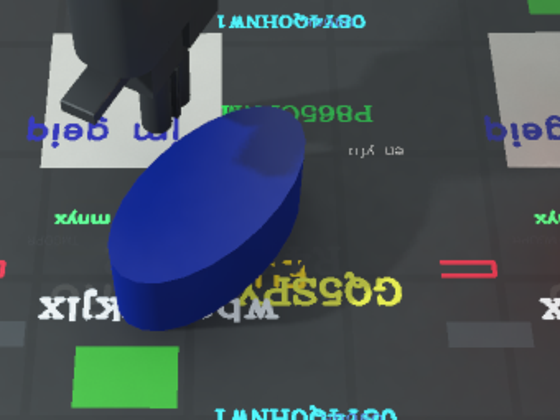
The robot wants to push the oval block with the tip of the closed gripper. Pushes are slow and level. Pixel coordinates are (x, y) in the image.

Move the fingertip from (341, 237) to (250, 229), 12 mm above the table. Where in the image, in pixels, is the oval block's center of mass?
(209, 217)

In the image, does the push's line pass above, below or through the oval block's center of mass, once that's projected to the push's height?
Through it

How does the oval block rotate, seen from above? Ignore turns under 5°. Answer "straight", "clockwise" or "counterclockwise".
straight
